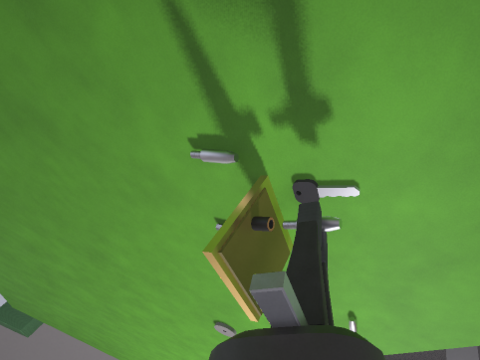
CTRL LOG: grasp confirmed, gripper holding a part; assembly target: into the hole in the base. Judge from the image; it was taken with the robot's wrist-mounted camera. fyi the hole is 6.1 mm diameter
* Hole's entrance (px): (271, 224)
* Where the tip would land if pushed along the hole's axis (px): (271, 224)

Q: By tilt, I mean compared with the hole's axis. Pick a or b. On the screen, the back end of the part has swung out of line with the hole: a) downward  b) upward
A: b

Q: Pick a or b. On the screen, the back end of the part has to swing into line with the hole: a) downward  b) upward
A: a
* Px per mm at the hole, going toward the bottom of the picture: 1.5
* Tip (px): (283, 224)
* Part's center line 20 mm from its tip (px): (312, 224)
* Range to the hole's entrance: 17.1 cm

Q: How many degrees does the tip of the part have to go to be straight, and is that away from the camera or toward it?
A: 4°, toward the camera

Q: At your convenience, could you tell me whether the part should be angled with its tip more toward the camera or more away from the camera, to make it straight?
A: Toward
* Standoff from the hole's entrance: 9 mm
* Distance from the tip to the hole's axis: 0 mm
